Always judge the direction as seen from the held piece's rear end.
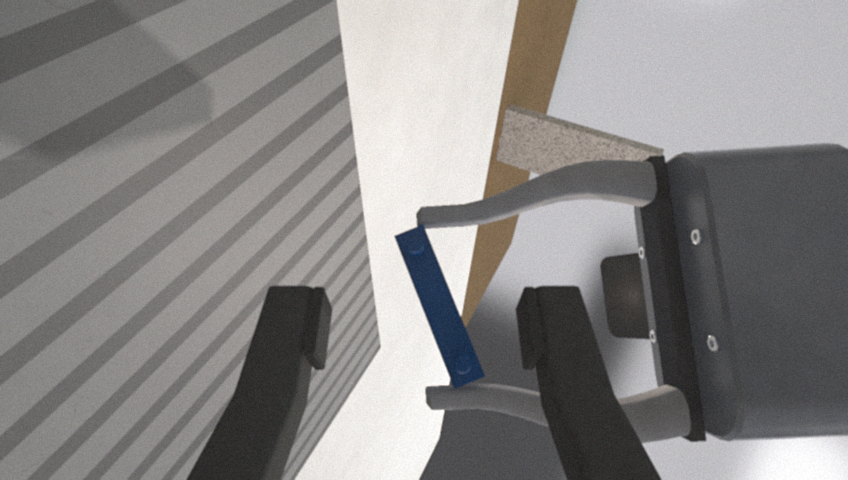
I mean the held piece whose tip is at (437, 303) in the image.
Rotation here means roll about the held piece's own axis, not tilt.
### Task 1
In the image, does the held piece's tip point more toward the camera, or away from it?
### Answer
Toward

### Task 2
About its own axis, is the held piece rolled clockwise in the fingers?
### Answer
Yes
